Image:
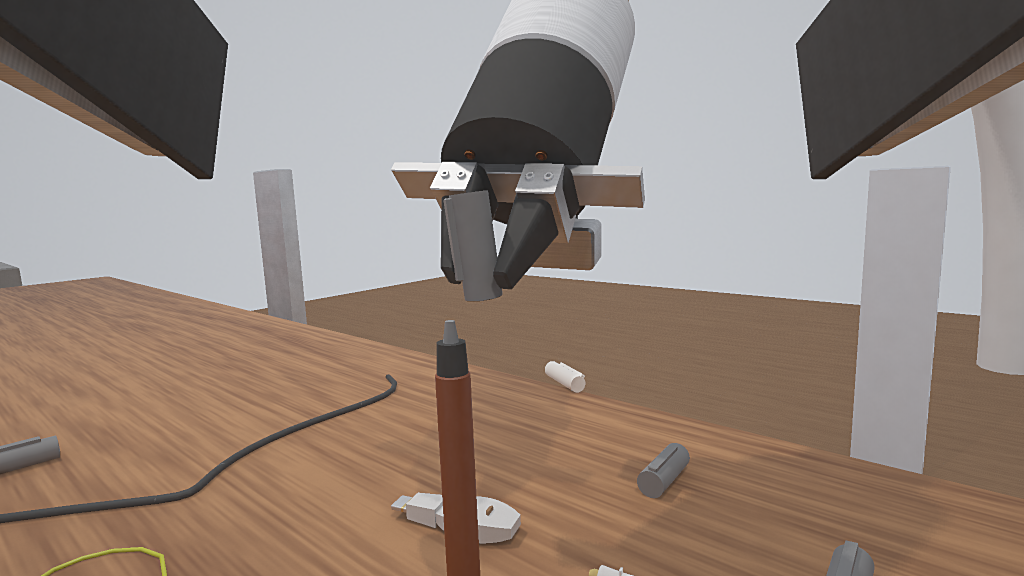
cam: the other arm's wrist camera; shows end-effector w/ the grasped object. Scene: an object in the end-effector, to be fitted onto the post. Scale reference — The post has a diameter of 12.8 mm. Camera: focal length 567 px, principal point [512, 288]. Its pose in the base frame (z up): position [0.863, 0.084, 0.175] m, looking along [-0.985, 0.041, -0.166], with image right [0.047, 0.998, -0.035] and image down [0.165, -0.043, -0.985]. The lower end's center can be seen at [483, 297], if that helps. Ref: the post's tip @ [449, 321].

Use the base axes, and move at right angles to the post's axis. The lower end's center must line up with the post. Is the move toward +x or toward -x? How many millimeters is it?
+x, 14.0 mm
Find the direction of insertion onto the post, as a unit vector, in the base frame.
[0.00, 0.00, -1.00]
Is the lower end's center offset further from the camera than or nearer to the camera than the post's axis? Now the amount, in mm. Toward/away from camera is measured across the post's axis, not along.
further, 13.4 mm
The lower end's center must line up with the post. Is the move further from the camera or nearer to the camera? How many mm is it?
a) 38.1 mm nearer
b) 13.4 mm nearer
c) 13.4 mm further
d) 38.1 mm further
b
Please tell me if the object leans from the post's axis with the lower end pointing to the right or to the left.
right
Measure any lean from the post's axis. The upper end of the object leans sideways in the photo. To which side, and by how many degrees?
Left, 6°
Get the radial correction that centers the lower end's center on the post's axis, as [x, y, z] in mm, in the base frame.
[14.0, -13.7, 0.0]
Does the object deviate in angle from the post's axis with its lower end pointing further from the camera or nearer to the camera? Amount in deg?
nearer, 1°
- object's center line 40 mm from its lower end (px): [469, 201]
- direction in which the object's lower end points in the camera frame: [0.14, 0.98, 0.15]
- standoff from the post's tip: 6.3 mm
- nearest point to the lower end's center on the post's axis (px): [448, 305]
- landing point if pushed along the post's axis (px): [484, 312]
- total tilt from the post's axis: 6°
